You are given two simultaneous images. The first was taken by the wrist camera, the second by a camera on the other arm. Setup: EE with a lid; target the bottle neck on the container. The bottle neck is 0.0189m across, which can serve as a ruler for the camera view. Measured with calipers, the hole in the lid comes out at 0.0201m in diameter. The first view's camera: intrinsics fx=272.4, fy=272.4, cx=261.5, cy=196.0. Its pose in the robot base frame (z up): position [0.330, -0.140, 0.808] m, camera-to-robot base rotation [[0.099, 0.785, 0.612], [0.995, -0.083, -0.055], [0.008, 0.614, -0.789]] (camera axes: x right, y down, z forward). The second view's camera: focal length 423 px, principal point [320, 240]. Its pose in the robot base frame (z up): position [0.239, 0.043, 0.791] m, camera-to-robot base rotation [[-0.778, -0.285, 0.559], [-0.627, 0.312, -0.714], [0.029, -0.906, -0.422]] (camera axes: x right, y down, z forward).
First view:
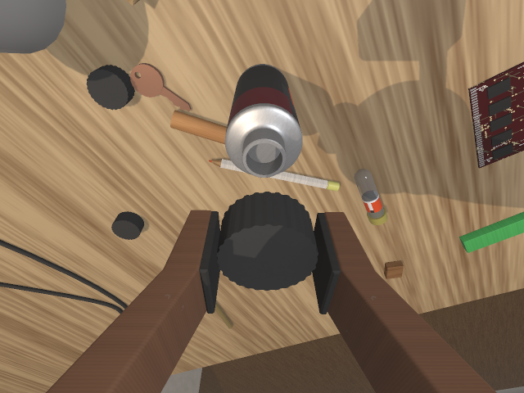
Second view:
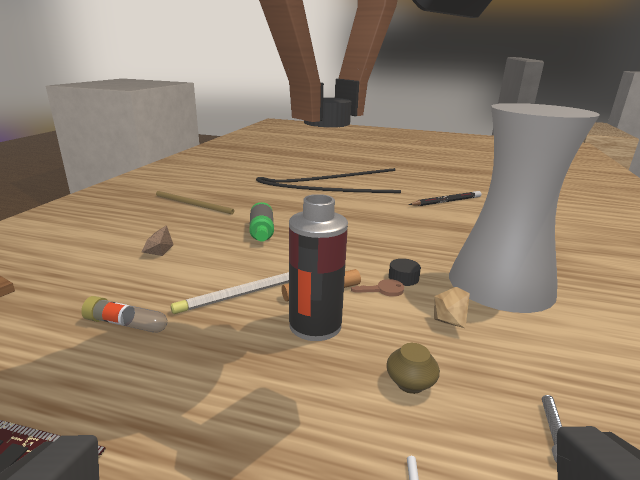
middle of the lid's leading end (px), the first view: [266, 227]
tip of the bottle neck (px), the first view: [264, 159]
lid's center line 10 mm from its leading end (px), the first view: [267, 254]
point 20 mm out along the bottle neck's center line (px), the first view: [264, 187]
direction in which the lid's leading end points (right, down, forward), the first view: [-0.01, -0.61, 0.79]
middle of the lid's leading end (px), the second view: [327, 123]
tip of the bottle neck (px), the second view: [319, 199]
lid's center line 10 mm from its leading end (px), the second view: [327, 104]
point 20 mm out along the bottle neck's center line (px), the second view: [320, 166]
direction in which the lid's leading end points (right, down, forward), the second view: [-0.03, 0.91, 0.42]
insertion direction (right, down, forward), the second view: [-0.03, 0.91, 0.42]
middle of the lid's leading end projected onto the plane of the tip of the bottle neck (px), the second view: [324, 201]
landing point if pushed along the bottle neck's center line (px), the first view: [264, 150]
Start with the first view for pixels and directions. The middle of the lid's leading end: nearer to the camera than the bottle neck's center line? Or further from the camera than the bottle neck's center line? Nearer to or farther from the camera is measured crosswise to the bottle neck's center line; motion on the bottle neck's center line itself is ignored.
nearer
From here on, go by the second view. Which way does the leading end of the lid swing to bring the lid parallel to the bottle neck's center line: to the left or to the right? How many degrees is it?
0°
